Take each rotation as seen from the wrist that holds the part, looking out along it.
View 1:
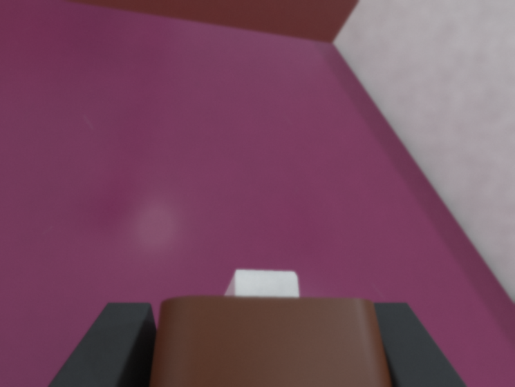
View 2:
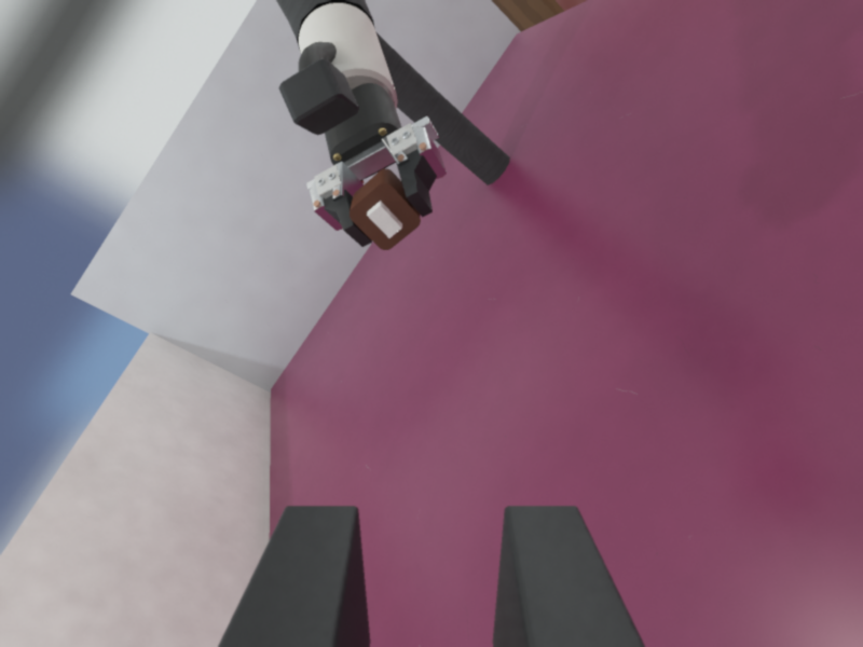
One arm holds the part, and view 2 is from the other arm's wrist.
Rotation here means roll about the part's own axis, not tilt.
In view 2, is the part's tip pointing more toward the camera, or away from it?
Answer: toward
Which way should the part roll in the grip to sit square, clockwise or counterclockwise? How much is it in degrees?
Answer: counterclockwise, 11.9°
